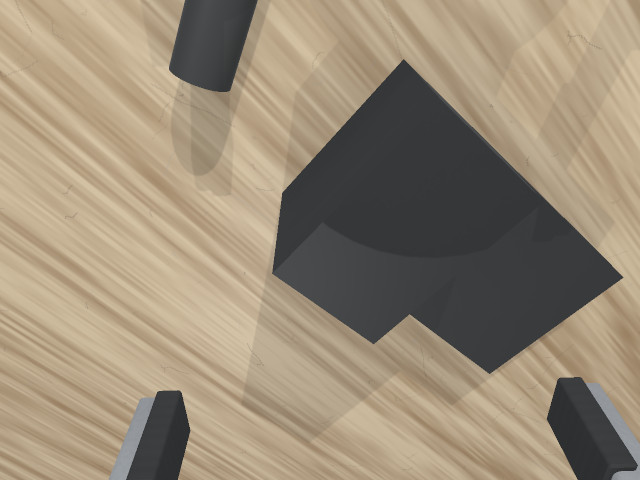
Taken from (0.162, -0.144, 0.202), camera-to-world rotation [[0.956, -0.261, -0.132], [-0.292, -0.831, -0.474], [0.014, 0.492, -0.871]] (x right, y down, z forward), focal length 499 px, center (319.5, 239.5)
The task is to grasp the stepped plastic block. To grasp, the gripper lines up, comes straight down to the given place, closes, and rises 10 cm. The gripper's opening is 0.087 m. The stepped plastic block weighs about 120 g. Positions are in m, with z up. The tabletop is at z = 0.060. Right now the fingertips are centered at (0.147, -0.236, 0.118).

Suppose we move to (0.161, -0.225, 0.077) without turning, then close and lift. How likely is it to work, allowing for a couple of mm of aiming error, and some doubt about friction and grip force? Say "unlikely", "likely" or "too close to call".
unlikely

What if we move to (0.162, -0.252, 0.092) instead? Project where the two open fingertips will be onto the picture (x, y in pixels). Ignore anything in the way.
(276, 365) and (571, 356)

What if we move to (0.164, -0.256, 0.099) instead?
(287, 393) and (592, 383)

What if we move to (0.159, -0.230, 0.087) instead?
(242, 301) and (548, 290)

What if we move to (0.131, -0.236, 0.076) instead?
(170, 316) and (446, 307)

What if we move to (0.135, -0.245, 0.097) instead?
(175, 383) and (479, 373)

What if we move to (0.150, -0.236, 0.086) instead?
(221, 321) and (517, 311)

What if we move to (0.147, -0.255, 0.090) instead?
(232, 381) and (517, 371)
